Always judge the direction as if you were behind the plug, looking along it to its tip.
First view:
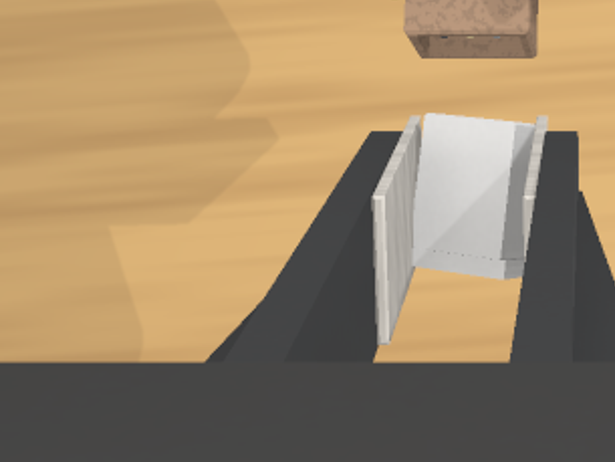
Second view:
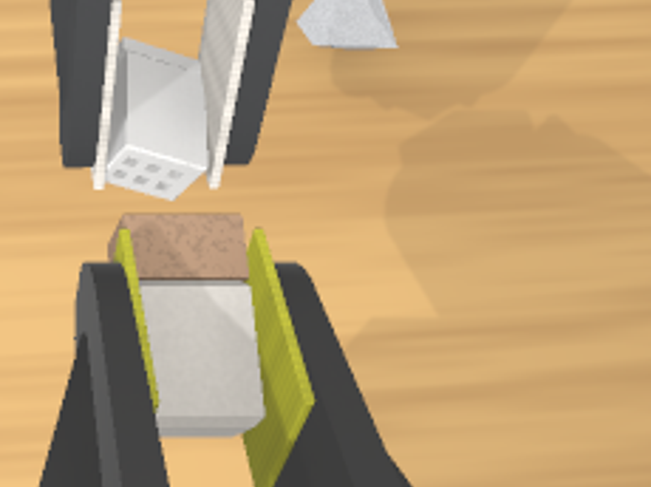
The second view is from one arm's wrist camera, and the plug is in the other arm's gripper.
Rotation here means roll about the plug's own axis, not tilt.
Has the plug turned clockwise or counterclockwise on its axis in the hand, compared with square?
Counterclockwise

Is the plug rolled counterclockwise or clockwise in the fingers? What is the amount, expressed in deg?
20° counterclockwise
